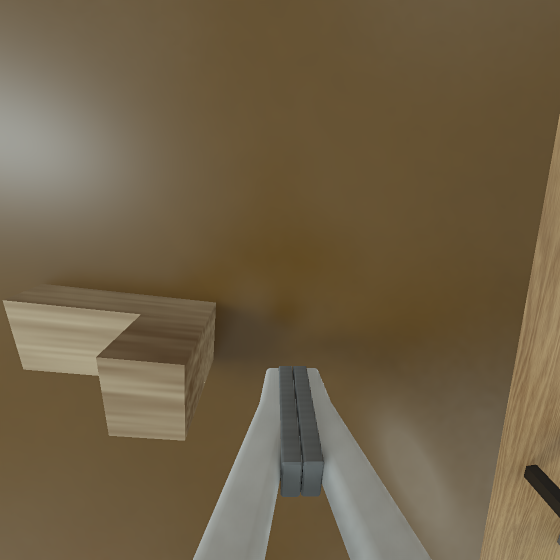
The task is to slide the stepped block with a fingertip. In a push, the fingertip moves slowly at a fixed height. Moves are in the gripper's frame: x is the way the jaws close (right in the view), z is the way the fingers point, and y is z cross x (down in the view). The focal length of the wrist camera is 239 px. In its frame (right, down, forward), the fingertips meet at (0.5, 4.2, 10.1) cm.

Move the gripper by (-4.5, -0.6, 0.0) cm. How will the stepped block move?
It slides along with almost no turn.

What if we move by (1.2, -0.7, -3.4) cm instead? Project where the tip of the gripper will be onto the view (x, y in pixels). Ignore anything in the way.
(343, 448)
